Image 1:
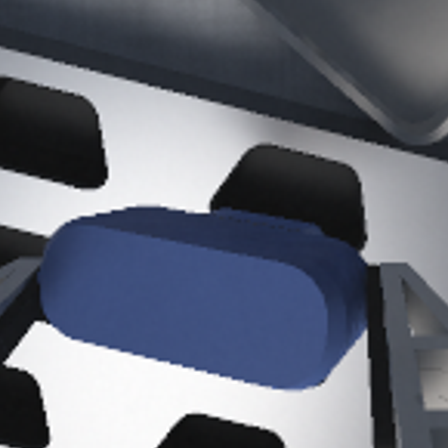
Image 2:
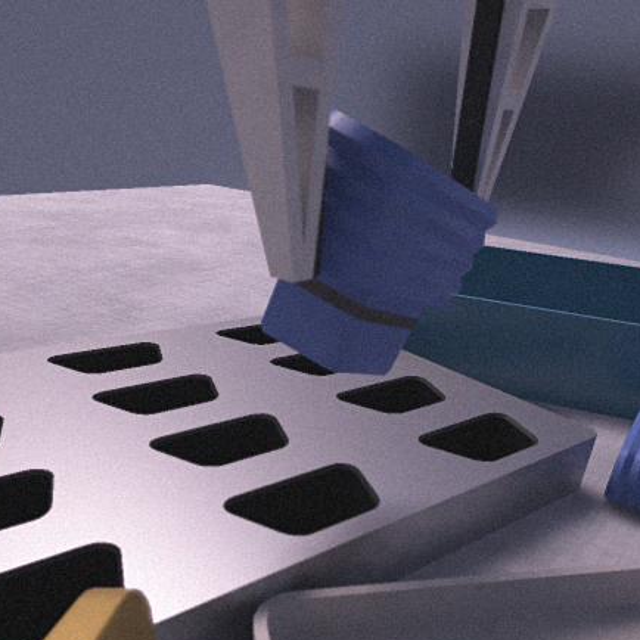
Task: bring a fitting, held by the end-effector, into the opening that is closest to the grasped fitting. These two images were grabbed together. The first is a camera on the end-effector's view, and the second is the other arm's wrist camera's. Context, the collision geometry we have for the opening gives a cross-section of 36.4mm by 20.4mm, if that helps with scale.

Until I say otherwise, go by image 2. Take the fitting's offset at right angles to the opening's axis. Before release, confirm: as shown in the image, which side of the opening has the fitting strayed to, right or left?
Right
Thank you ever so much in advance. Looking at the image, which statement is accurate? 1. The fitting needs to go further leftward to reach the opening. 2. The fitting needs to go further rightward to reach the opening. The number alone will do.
1
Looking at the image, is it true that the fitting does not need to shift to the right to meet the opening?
Yes
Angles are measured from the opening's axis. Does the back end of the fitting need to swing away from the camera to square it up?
No
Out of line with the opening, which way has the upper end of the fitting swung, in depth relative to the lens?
Away from the lens
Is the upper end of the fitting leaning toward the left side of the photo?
No
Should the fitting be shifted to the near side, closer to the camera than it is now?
Yes
